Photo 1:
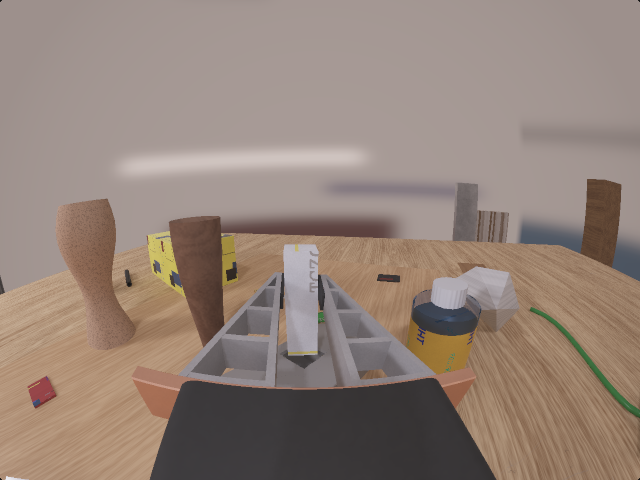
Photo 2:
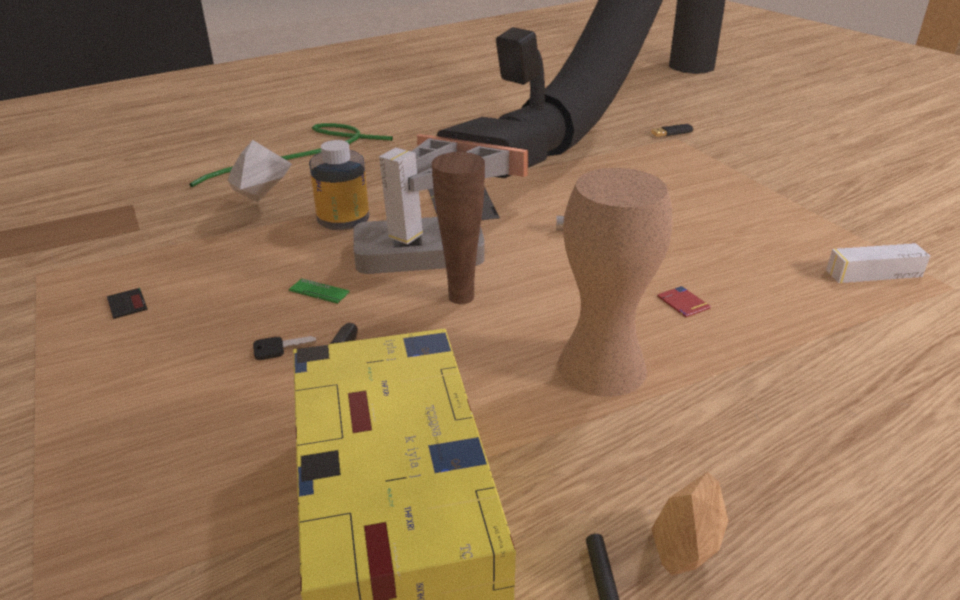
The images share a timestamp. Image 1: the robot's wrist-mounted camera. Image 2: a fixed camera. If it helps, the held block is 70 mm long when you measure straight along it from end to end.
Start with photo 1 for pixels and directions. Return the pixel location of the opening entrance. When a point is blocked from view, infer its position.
[303, 353]

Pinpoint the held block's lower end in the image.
[302, 347]

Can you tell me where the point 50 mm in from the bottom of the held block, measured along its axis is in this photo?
[300, 279]

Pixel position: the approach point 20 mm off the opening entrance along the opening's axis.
[302, 329]

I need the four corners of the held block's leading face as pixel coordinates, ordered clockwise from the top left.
[288, 339], [314, 339], [317, 354], [288, 355]

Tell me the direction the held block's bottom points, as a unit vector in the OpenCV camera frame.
[-0.01, 0.98, 0.18]

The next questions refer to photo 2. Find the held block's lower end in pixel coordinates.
[405, 235]

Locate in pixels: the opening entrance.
[406, 239]

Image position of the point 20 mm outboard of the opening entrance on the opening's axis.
[405, 217]

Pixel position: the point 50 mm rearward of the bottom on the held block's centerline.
[399, 178]

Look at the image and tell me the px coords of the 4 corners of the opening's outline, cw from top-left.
[393, 234], [419, 232], [420, 245], [394, 246]

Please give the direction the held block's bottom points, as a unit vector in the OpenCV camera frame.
[0.04, 0.83, 0.56]

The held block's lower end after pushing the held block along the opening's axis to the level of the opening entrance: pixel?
[406, 240]

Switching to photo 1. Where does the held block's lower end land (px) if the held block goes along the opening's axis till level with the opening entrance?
[302, 351]

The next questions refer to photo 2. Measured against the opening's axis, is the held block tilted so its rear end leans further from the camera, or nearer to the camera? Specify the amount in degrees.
0°

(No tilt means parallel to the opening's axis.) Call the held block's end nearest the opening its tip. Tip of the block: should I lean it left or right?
Left.

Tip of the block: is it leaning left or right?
Right.

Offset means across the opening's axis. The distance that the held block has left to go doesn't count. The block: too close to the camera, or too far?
Too close

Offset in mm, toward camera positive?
1.6 mm

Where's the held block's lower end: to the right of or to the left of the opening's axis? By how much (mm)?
Left, 0.7 mm
